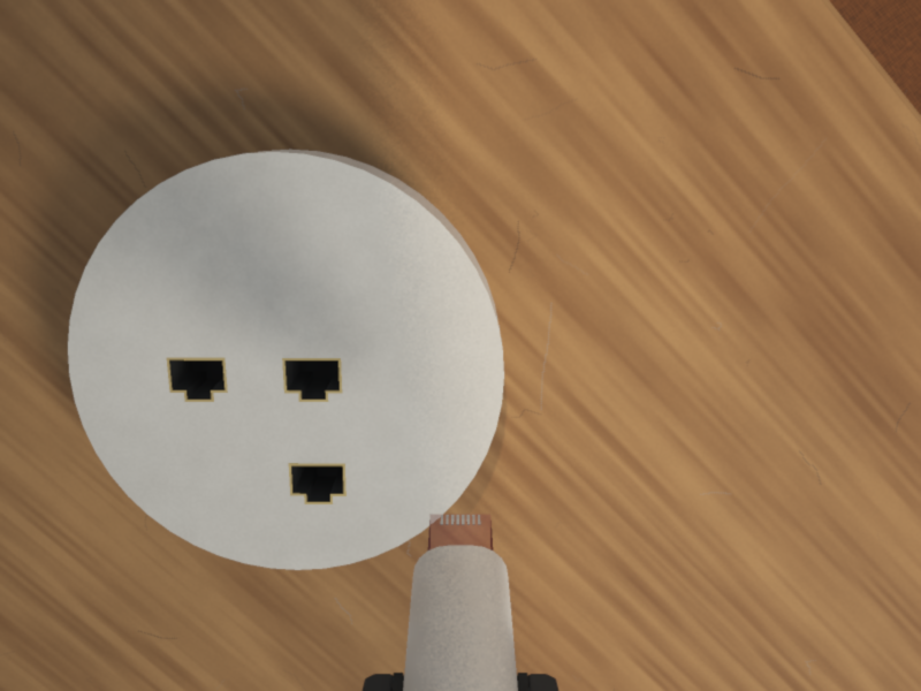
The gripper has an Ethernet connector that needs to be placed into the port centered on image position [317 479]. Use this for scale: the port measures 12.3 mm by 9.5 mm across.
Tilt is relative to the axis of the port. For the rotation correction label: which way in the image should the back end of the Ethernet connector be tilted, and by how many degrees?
Left, 2°
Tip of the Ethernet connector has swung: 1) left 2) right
1
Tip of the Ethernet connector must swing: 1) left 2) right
2
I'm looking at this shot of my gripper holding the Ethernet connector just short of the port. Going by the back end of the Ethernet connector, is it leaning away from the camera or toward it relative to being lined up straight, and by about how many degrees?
Away from the camera, 5°
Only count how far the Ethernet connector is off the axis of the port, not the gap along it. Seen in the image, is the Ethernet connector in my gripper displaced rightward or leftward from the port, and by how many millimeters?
Rightward, 31.9 mm
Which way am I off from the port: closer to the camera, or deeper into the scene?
Closer to the camera.
